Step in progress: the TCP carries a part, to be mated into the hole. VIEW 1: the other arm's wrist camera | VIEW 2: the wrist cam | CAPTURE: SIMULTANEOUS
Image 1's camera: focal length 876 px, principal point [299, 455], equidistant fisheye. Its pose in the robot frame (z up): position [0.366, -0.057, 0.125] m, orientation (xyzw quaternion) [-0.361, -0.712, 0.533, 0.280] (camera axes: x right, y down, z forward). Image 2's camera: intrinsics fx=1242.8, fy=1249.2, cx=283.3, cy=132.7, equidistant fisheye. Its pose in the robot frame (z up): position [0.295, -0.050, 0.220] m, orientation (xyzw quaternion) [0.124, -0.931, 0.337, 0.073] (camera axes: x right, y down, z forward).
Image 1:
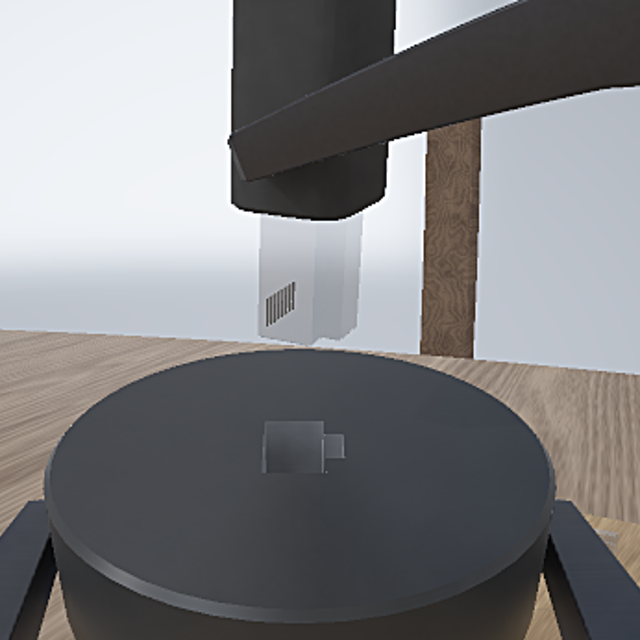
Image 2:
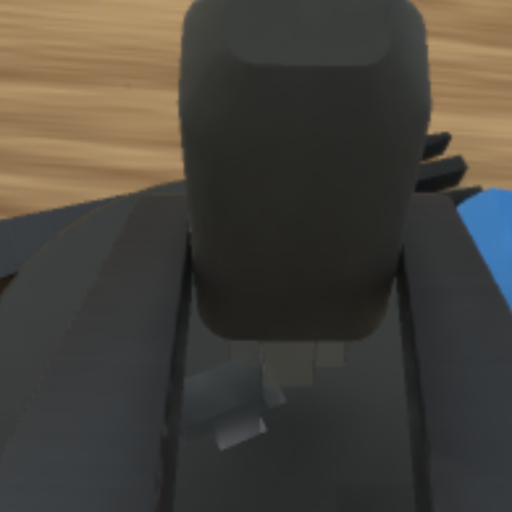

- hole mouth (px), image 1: [293, 445]
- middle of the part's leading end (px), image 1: [305, 326]
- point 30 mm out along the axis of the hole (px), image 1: [293, 190]
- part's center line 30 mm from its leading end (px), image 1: [314, 69]
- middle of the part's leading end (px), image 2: [287, 337]
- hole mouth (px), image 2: [223, 395]
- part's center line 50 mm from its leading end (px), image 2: [305, 49]
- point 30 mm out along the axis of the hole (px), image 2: [205, 273]
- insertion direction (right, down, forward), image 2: [0.01, 0.55, 0.84]
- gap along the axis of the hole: 11.9 mm
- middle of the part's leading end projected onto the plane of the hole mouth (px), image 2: [288, 380]
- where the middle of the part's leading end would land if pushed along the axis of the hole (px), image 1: [305, 416]

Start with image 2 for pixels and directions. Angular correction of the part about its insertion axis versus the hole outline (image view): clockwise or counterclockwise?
counterclockwise

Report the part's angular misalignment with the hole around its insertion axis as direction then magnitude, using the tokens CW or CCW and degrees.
CW 25

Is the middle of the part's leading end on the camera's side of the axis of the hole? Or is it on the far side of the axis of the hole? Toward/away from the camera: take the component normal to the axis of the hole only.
far side

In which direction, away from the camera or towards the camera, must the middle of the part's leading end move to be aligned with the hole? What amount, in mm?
towards, 1.2 mm

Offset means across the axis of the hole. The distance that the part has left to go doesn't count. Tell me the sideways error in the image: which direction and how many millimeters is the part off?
Right, 7.4 mm

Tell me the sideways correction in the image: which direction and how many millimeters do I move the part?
Left, 7.4 mm

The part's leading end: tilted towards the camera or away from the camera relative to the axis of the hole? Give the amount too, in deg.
away, 1 deg

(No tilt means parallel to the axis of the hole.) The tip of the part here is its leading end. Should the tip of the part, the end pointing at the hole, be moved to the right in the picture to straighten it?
Yes

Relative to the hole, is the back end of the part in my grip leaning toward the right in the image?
Yes
